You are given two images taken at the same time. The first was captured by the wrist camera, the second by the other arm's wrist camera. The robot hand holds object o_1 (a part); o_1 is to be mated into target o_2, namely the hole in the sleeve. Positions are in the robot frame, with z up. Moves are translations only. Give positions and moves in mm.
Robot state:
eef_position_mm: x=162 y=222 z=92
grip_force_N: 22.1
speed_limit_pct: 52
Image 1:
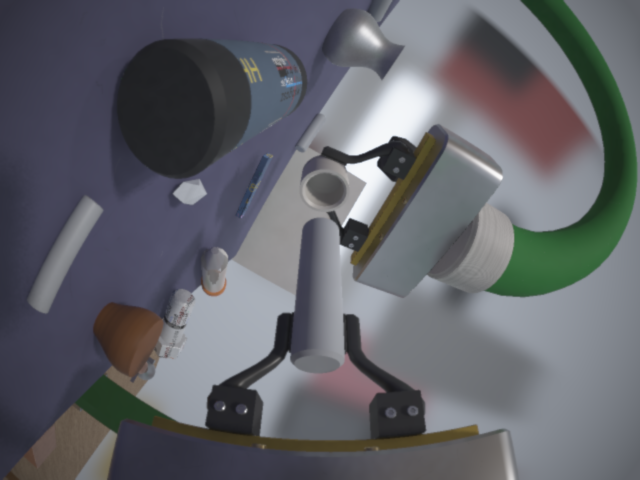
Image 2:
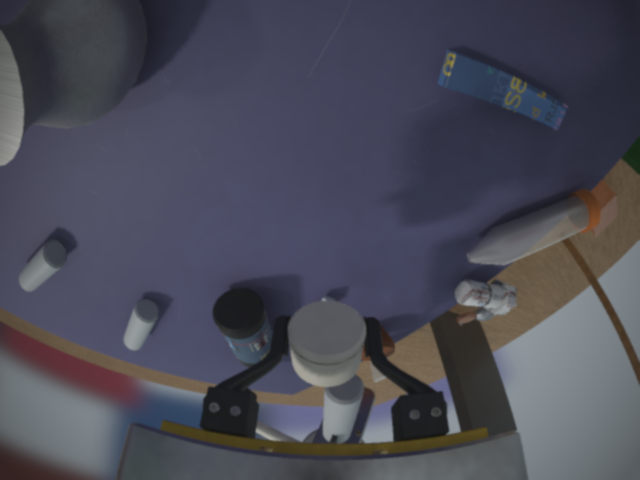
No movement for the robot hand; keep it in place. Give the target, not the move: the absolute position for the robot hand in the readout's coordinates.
x=162 y=222 z=92
